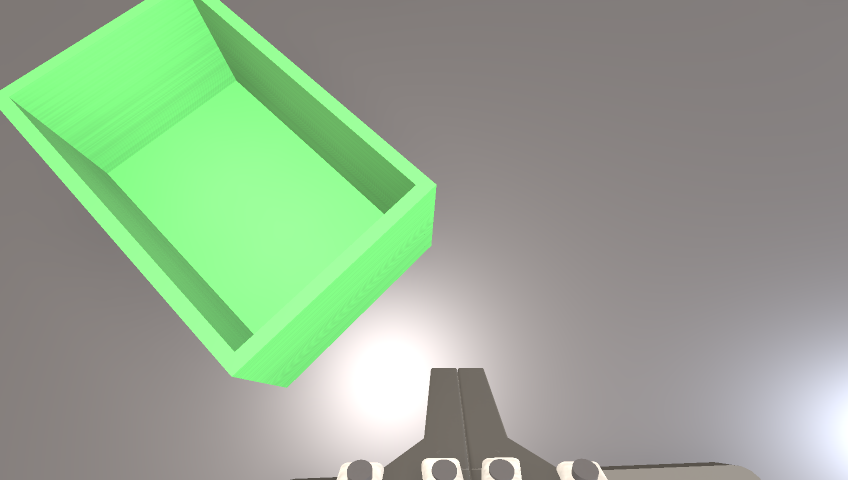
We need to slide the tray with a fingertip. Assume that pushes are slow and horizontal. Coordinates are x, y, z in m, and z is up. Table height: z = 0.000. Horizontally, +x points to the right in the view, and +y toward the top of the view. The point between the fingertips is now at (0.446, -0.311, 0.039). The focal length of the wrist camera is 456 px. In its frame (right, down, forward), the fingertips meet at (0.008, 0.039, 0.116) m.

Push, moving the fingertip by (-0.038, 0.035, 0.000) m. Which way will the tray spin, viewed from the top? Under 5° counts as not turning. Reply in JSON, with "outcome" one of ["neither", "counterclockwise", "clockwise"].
{"outcome": "neither"}

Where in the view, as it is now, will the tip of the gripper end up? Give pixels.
(317, 263)

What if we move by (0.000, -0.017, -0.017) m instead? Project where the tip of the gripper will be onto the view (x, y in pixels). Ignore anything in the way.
(452, 462)

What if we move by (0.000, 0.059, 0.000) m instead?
(451, 187)

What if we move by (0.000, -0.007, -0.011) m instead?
(453, 423)
